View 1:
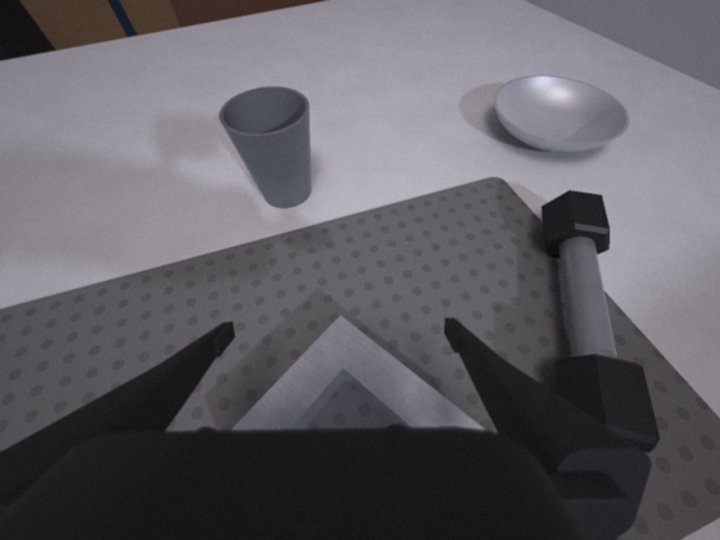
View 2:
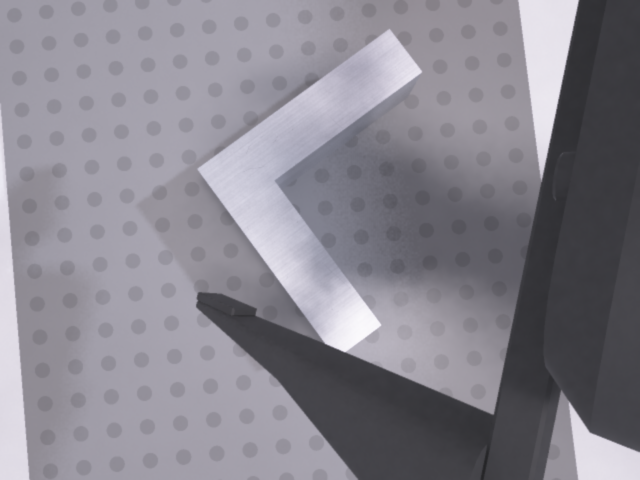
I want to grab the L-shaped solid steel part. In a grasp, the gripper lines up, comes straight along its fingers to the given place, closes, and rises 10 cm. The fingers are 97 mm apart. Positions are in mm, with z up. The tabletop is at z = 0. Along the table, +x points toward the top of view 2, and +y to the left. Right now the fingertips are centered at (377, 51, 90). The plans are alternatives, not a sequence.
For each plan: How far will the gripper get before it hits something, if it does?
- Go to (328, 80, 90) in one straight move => All the way
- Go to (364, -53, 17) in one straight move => All the way
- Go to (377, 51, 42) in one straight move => All the way
